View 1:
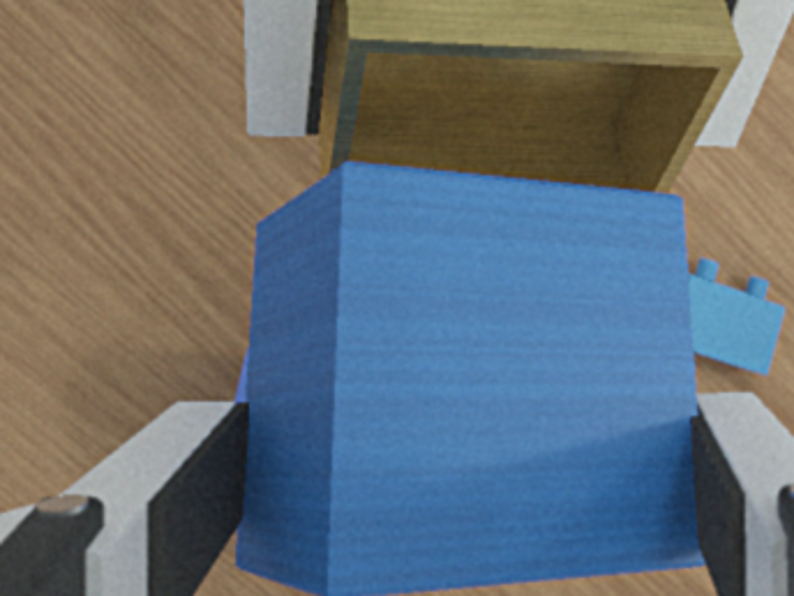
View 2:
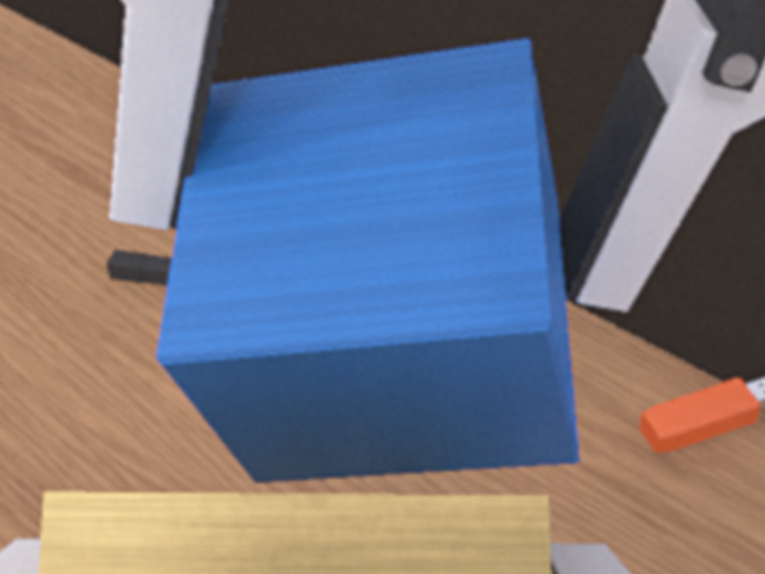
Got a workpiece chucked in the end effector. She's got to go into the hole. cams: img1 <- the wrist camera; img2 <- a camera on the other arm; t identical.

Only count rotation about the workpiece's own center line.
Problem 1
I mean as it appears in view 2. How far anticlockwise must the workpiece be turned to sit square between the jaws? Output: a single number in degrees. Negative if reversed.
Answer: -28
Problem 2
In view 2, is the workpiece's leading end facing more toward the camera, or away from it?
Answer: toward
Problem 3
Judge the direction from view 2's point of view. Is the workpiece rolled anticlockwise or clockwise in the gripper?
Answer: anticlockwise
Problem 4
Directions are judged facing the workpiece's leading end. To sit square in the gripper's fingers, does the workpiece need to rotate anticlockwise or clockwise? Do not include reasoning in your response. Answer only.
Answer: clockwise
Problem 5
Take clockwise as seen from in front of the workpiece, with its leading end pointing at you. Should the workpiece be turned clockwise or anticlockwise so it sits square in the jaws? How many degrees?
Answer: 28° clockwise
